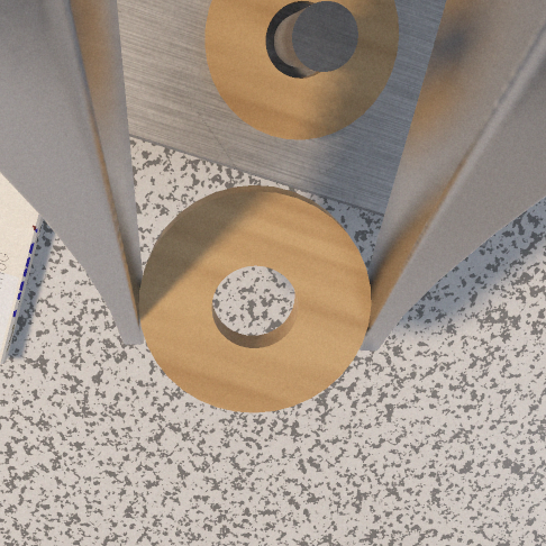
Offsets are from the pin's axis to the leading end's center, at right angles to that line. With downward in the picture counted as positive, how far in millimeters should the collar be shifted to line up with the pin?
-43 mm

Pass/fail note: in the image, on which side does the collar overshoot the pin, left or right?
Left
